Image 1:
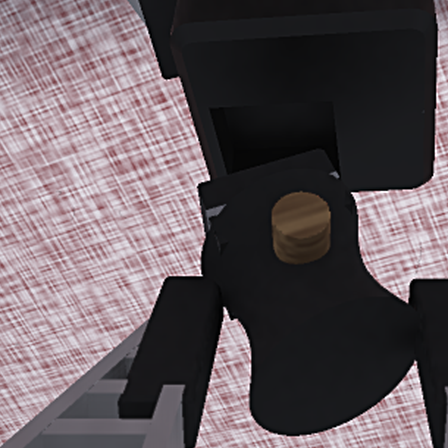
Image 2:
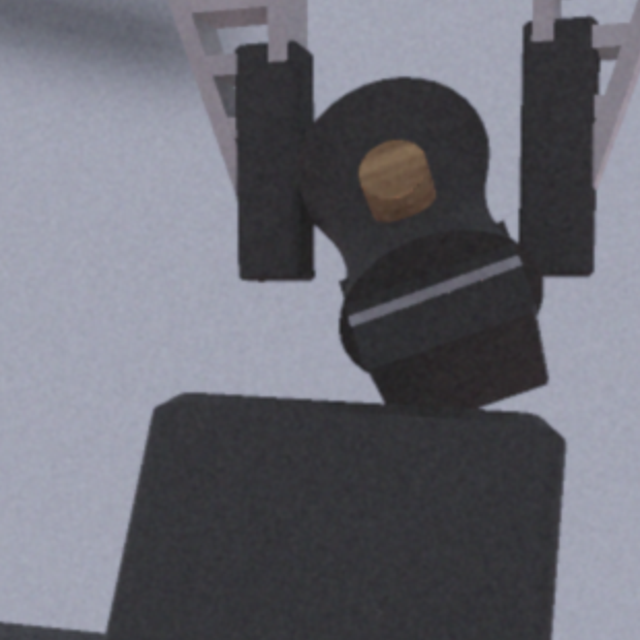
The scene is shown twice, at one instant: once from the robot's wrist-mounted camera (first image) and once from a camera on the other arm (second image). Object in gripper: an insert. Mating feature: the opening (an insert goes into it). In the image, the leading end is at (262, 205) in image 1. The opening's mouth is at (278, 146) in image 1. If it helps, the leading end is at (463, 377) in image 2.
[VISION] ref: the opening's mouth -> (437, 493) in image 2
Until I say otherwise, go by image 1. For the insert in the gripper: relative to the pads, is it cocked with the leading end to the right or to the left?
Left
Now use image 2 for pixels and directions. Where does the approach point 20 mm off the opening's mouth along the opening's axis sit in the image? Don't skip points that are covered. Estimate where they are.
(457, 325)
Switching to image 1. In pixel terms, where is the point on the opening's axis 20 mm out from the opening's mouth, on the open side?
(272, 252)
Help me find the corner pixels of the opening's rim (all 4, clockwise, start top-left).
(208, 108), (332, 100), (341, 180), (230, 186)
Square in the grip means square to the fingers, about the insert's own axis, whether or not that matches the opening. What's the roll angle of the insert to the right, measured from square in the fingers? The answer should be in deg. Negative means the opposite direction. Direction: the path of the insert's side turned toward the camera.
0
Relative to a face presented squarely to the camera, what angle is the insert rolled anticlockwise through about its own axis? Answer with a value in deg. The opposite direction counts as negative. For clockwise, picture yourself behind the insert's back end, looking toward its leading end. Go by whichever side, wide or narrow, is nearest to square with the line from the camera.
-12
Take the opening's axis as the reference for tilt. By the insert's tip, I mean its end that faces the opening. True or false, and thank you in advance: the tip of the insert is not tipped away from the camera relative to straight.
False
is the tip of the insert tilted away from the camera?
yes
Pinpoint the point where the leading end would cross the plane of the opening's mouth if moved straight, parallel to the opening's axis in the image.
(267, 139)
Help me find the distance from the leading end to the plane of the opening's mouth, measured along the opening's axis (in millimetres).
12.8 mm
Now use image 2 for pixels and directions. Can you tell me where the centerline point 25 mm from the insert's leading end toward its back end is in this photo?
(402, 195)
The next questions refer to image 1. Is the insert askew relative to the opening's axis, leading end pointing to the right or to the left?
Left
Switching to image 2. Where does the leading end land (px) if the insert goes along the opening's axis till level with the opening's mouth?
(451, 489)
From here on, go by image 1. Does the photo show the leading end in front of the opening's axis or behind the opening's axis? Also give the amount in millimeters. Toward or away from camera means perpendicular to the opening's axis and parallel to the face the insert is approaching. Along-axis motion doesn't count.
In front, 1.3 mm
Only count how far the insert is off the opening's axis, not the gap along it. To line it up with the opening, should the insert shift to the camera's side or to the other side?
the other side
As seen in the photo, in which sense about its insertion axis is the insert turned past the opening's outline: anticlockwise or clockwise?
clockwise
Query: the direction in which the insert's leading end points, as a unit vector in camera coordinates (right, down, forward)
[-0.38, -0.68, 0.62]
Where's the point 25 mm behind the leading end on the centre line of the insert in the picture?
(328, 350)
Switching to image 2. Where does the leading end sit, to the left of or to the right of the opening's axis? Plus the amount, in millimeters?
Right, 1.3 mm
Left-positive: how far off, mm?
-1.3 mm
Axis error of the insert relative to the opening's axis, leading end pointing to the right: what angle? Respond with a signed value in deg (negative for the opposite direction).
22
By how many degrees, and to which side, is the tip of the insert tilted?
22° to the right
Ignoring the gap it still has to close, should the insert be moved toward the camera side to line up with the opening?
No
